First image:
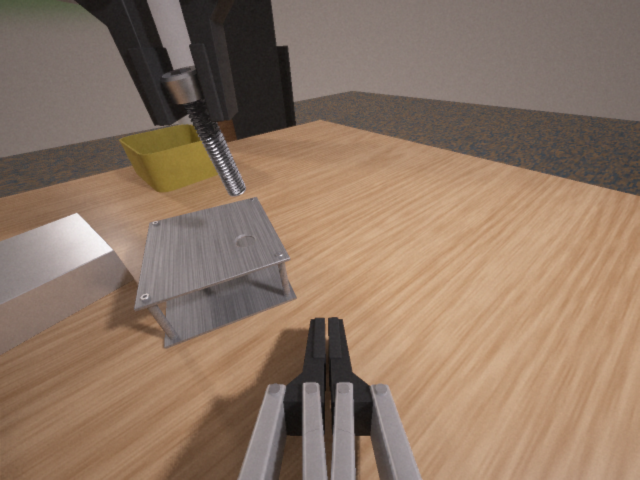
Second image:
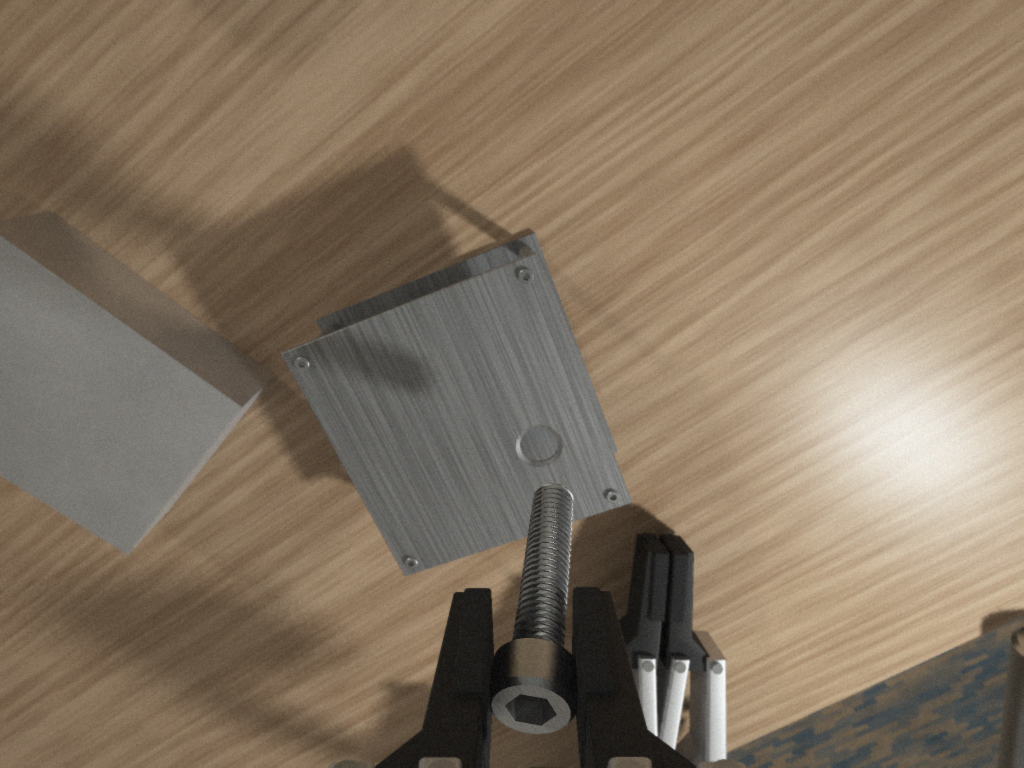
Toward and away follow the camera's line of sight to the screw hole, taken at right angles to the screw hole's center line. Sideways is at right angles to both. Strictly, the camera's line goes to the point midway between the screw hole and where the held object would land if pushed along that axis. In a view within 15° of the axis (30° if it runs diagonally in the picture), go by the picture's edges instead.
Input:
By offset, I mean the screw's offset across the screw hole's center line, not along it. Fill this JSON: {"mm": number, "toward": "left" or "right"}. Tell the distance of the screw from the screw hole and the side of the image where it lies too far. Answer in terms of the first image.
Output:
{"mm": 4, "toward": "right"}
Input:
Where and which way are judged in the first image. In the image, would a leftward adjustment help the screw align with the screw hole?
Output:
Yes
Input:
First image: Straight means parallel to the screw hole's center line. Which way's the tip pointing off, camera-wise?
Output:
Away from the camera.
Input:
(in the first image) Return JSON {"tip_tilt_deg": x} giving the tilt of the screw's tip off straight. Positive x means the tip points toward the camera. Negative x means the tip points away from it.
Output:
{"tip_tilt_deg": -7}
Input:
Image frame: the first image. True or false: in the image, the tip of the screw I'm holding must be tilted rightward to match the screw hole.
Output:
False
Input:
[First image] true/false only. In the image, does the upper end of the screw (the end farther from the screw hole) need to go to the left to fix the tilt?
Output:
false
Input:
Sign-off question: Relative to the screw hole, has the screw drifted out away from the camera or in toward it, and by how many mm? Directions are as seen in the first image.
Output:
Out away from the camera, 1 mm
